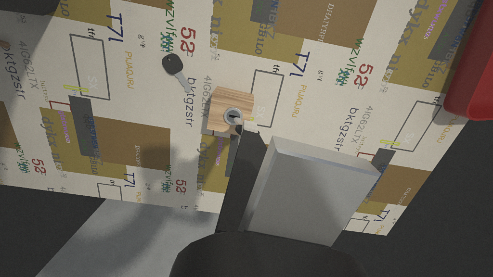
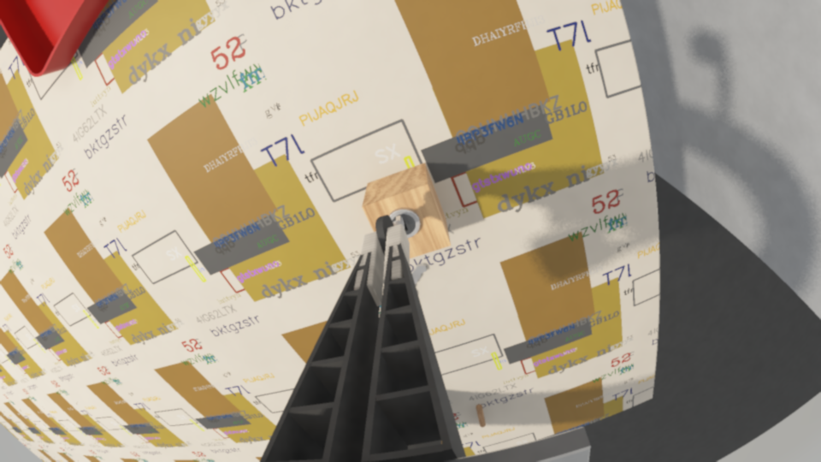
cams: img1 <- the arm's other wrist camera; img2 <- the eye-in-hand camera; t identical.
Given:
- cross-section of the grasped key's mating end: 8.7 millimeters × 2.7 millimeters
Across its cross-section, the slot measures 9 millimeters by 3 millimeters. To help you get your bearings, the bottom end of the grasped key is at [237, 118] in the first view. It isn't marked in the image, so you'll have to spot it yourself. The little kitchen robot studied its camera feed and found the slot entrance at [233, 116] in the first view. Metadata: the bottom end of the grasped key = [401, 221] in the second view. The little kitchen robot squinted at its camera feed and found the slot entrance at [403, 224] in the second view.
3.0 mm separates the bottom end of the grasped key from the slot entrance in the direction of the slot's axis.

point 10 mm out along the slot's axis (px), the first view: [232, 119]
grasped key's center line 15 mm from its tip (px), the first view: [241, 123]
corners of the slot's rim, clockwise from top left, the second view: [398, 219], [403, 217], [408, 230], [403, 231]
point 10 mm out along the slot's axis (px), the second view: [403, 233]
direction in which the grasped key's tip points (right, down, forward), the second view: [0.16, -0.24, 0.96]
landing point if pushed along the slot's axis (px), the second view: [401, 218]
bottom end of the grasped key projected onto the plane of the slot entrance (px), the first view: [237, 117]

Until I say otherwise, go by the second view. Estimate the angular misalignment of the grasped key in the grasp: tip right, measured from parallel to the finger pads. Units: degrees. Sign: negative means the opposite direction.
5.2

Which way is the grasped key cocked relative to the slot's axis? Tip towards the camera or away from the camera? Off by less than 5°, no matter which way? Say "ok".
away

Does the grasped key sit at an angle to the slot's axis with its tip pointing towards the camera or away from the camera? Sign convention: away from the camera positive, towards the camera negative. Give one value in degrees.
14.8

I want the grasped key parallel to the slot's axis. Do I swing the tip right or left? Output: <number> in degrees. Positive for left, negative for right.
10.6

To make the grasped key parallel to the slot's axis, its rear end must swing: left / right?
right

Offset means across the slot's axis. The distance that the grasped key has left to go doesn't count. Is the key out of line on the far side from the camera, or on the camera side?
On the camera side, 4.2 mm.

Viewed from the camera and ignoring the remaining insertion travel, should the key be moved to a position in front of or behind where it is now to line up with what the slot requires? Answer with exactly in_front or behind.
behind
